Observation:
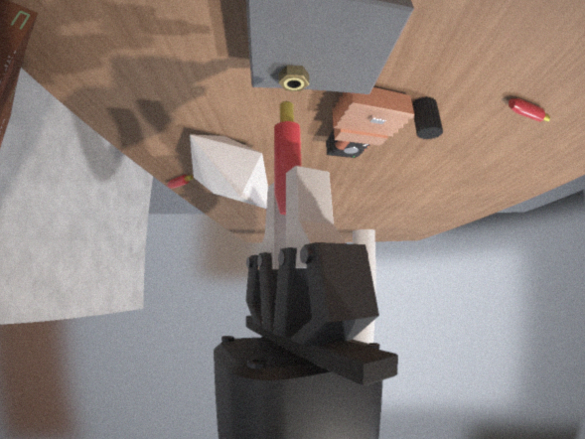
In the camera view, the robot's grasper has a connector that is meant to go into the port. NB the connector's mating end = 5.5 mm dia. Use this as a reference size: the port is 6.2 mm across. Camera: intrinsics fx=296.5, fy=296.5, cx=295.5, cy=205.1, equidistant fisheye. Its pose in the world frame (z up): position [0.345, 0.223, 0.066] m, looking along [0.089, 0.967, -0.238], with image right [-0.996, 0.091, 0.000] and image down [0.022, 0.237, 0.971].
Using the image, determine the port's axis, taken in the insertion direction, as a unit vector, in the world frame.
[0.00, 0.00, -1.00]

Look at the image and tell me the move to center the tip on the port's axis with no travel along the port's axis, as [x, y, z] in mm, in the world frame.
[-2.8, 1.7, 0.0]

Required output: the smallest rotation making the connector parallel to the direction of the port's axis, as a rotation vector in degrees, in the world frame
[2, 2, 0]

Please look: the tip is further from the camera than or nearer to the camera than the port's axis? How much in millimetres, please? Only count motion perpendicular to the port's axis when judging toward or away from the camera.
Nearer, 1.4 mm

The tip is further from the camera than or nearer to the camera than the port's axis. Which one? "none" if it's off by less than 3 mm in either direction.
none

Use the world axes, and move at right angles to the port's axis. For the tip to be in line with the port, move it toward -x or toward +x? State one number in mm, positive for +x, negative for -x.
-2.8
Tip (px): [286, 103]
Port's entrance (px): [293, 84]
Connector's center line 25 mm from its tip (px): [287, 160]
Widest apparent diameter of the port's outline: 15 px
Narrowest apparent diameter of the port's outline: 9 px
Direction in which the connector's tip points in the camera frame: [-0.03, -0.98, 0.21]
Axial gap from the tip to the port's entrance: 11.1 mm
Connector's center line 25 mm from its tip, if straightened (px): [285, 160]
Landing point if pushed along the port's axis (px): [286, 82]
